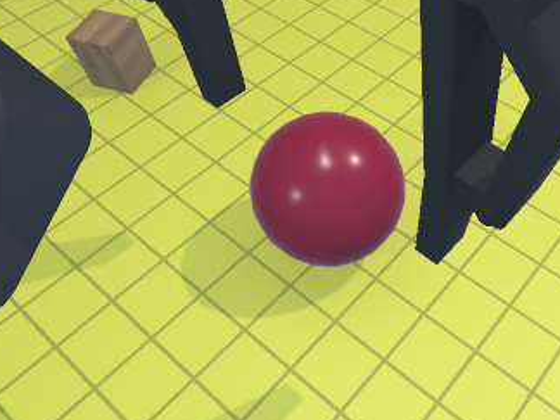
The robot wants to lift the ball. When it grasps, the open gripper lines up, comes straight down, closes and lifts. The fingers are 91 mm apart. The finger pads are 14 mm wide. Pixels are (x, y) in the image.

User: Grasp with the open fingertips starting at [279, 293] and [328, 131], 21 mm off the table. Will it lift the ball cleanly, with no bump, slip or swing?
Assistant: Yes.
